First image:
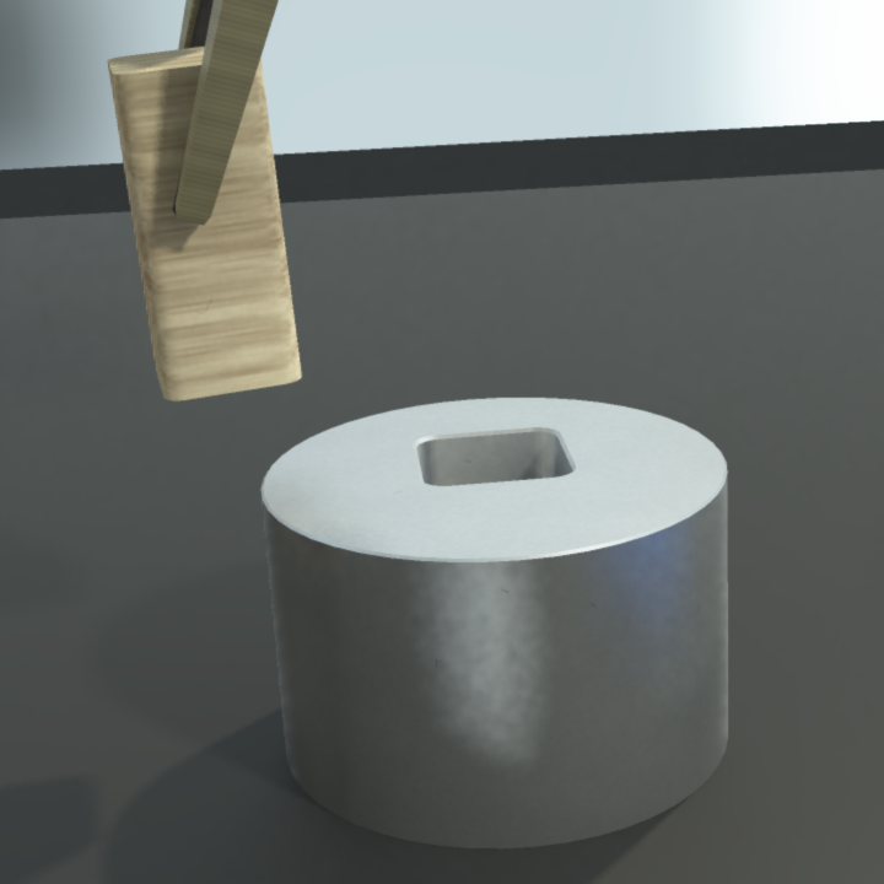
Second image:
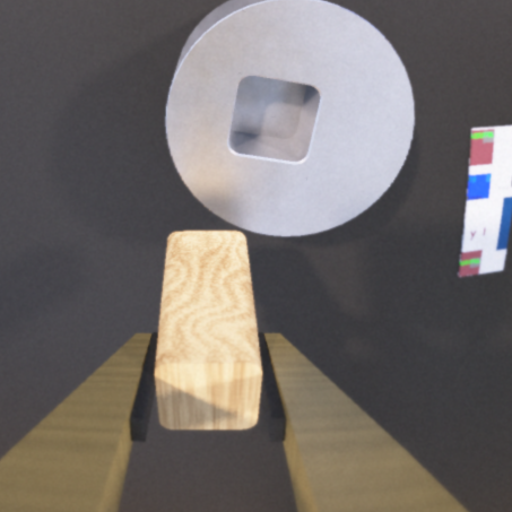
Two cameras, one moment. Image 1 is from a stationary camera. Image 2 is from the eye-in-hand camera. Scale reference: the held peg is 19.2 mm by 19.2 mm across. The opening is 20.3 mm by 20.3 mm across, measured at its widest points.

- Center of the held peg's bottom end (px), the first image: (227, 372)
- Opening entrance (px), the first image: (492, 455)
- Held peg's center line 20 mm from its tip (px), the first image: (207, 234)
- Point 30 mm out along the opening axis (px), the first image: (482, 243)
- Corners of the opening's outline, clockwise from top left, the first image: (414, 437), (554, 426), (576, 474), (425, 486)
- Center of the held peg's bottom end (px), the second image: (206, 263)
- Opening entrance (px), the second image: (274, 120)
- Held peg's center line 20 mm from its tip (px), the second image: (207, 315)
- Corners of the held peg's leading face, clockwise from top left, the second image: (167, 231), (246, 231), (243, 293), (170, 293)
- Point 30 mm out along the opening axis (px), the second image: (292, 166)
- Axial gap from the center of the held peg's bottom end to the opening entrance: 0.0116 m
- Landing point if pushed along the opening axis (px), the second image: (207, 240)
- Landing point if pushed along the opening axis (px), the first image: (235, 449)
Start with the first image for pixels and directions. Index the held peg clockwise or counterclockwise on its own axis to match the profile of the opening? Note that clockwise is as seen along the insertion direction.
Clockwise
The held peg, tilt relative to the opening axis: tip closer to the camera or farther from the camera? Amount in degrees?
0.9° farther
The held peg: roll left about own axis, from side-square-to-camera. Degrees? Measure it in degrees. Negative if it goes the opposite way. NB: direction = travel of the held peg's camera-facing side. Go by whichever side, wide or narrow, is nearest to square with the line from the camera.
-4.2
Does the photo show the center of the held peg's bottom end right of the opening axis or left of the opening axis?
Left
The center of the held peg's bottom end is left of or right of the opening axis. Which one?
Left
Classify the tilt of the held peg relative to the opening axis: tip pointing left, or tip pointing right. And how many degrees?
2.3° right
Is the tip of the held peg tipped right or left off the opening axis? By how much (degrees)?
2.3° right
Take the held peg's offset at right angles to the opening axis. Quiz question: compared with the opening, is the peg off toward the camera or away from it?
Away from it
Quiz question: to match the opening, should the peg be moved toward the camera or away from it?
Toward it
